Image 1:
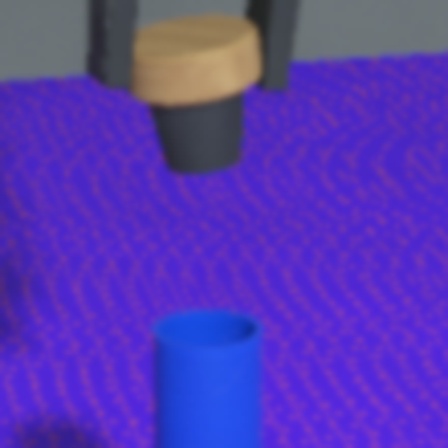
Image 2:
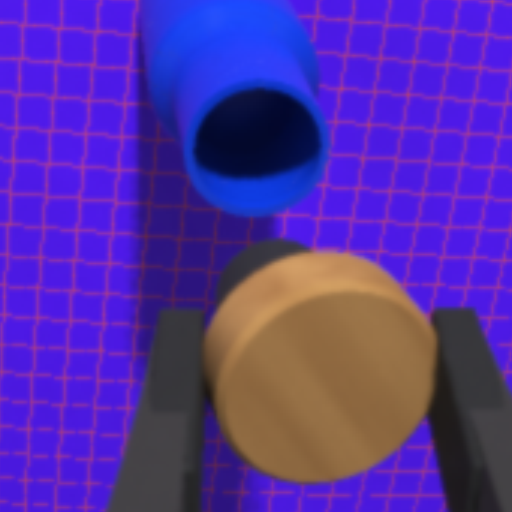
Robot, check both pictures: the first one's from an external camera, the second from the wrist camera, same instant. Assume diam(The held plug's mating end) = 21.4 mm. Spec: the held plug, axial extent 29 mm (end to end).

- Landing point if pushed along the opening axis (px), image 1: (205, 315)
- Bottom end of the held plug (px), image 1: (204, 160)
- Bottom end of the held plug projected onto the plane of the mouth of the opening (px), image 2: (244, 194)

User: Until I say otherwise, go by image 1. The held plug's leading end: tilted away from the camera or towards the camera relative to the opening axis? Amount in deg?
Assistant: Away, 4°

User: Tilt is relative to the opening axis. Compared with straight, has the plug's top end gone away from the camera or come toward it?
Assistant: Toward
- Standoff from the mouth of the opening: 0.0367 m

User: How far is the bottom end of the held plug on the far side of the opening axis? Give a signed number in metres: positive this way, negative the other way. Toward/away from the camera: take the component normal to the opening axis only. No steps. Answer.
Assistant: +0.0085
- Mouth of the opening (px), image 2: (257, 149)
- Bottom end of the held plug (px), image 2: (272, 292)
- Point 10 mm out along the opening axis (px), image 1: (207, 286)
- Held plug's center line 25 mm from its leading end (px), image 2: (323, 375)
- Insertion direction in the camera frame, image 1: [0.03, 0.92, 0.39]
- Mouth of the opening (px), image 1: (207, 328)
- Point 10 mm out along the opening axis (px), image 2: (265, 171)
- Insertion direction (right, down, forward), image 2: [-0.11, -0.33, 0.94]

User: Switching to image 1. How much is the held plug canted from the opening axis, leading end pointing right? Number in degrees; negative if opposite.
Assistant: +7
